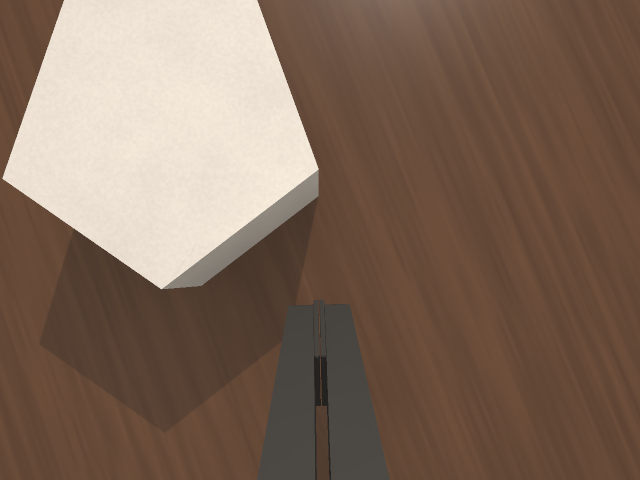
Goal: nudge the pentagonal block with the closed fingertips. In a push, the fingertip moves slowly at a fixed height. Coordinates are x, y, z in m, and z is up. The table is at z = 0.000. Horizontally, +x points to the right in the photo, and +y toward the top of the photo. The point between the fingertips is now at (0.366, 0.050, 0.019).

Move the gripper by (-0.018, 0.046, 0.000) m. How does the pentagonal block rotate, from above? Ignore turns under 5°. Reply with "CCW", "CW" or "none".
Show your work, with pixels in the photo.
The push goes from (319, 325) to (238, 117).
In the photo, it goes mostly up.
The center of mass is at (182, 145). Projected to the push's height, it's at (178, 141).
The push's line passes right of the center of mass.
Pushing up, right of the center of mass, turns it counterclockwise.
Answer: CCW

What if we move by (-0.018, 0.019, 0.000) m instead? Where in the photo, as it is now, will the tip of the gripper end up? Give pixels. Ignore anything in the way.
(235, 236)

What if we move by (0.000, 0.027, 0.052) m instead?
(320, 131)
